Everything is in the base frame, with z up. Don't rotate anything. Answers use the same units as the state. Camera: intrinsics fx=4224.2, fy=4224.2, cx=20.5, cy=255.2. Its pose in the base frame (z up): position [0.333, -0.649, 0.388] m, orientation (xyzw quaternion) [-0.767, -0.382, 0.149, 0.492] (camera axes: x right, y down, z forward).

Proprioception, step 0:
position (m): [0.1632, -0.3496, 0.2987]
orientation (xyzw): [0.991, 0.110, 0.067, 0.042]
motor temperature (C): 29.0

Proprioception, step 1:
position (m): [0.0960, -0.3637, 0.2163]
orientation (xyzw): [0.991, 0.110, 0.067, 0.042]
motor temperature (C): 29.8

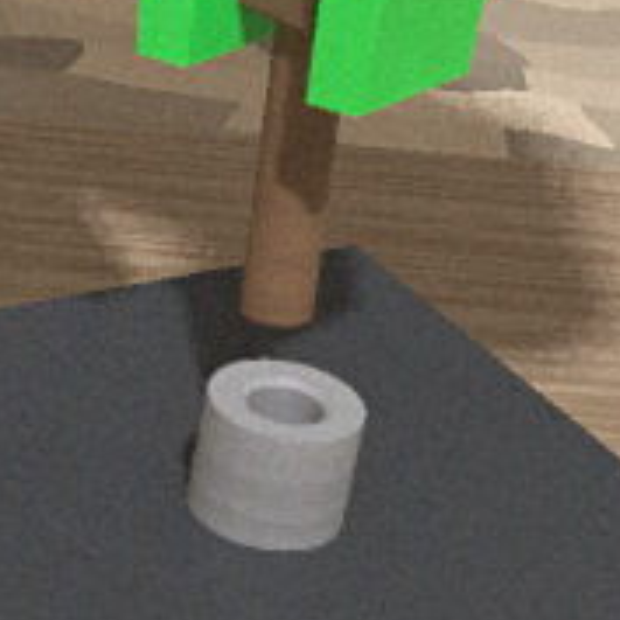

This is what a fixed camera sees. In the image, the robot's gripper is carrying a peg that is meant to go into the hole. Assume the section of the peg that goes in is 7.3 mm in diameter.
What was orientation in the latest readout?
[0.991, 0.110, 0.067, 0.042]

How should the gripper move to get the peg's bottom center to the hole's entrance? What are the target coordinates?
[0.1044, -0.3697, 0.2127]
